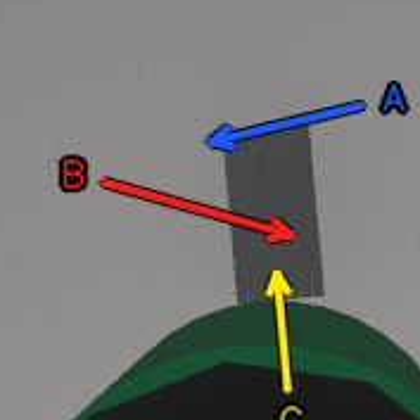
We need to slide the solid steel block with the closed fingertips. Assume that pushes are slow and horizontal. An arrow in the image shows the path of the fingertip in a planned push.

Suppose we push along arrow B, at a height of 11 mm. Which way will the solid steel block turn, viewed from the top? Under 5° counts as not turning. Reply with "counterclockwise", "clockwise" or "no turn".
counterclockwise
